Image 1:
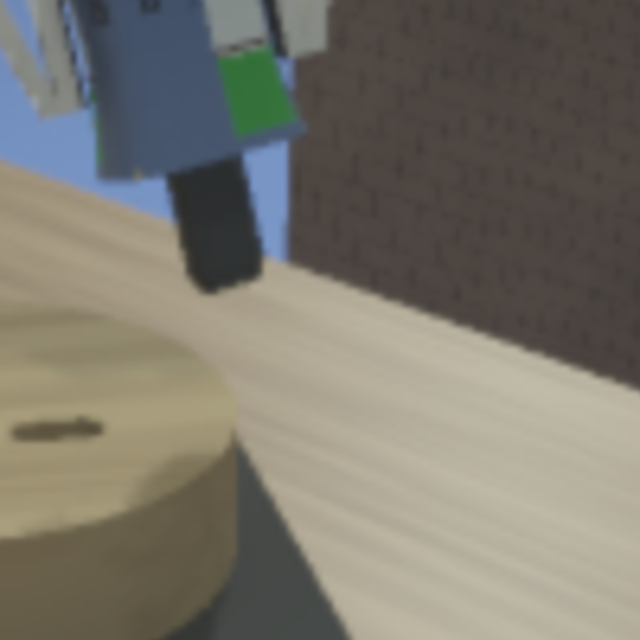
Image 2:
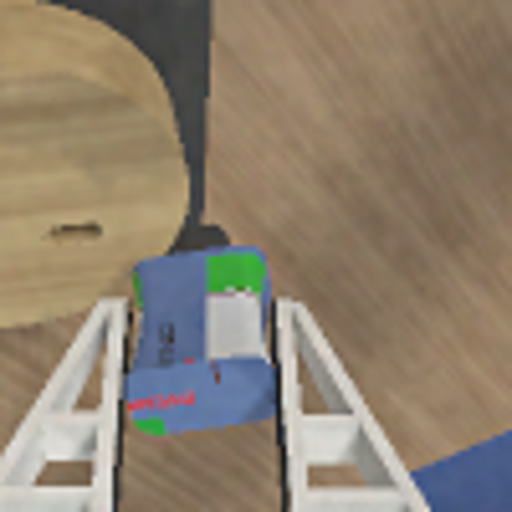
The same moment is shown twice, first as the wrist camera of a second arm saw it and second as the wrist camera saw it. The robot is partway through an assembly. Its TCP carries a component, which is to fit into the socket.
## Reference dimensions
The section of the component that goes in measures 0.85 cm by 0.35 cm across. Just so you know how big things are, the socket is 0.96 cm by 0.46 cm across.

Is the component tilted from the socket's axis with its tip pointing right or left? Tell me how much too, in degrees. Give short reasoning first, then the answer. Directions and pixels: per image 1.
Tip at (230, 286)
20 mm back along its center line: (186, 90)
If it were straight, that would be at (233, 94)
The difference has a component of 45.8 px left
At about 10.06 px/mm, that's 45.8 / 10.06 = 4.6 mm
Its tail end leans asin(4.6 / 20) = 13° that way, so its tip points right
=> Right, 13°

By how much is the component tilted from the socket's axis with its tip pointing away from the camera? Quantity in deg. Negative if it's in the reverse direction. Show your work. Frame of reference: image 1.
If it were straight, the component would be seen about 69° from end-on
It's seen about 81° from end-on
Its tail end leans 81 - 69 = 12° away from the camera, so its tip points towards the camera
=> -12

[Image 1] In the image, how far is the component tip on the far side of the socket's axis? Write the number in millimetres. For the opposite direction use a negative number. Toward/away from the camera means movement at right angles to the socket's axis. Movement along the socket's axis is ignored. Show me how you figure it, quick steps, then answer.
Image 1: tip at (230, 286), socket at (57, 429)
Image 2: tip at (202, 232), socket at (74, 235)
Let g be the gap along the axis, d the offset away from image 1's camera, and s the offset to the right in image 1
s ≈ 17.6 mm
In image 1 it looks 14.3 mm out along the axis: 0.91 g + 0.41 d - 0.01 s = 14.3
In image 2 it looks 2.5 mm out along the axis: 0.76 g - 0.63 d + 0.16 s = 2.5
Solving: g = 10.2 mm, d = 12.8 mm
=> +12.8
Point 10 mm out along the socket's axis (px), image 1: (55, 335)
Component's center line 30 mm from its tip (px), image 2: (201, 357)
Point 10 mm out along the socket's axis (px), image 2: (81, 281)
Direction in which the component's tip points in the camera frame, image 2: [0.00, -0.66, 0.75]
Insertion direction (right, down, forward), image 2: [-0.18, -0.82, 0.55]
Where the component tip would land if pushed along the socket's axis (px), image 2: (191, 185)
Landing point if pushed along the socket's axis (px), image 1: (229, 379)
